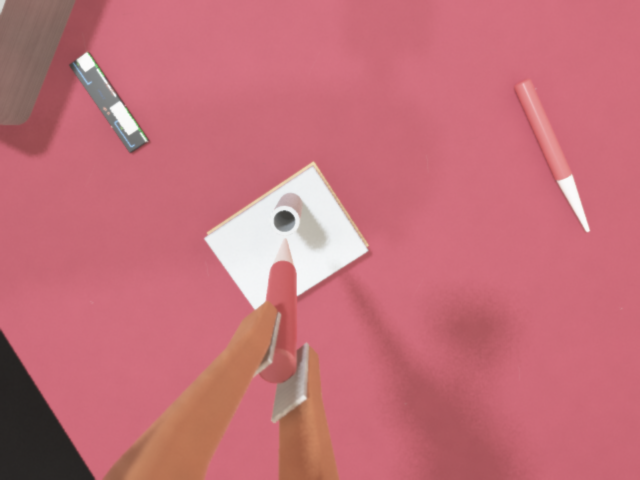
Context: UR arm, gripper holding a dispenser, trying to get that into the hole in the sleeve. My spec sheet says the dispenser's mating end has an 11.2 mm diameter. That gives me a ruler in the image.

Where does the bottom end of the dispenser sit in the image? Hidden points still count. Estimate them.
(285, 240)
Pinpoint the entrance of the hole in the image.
(284, 221)
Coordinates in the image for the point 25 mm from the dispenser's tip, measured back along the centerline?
(284, 256)
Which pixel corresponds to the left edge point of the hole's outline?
(273, 221)
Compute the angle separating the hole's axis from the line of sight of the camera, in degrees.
10
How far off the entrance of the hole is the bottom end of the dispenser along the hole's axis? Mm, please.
Can't tell exactly when looking along the axis: roughly 26 to 58 mm. A look from the side would settle it.
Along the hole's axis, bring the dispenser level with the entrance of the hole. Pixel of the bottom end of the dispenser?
(288, 228)
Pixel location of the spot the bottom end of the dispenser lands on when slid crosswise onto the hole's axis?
(280, 231)
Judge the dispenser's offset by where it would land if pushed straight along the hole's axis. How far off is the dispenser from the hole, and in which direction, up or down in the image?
4 mm down
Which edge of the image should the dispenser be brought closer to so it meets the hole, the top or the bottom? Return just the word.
top
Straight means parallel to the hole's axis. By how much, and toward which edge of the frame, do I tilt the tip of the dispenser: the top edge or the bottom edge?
7° toward the bottom edge
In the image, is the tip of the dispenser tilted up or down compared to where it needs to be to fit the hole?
up
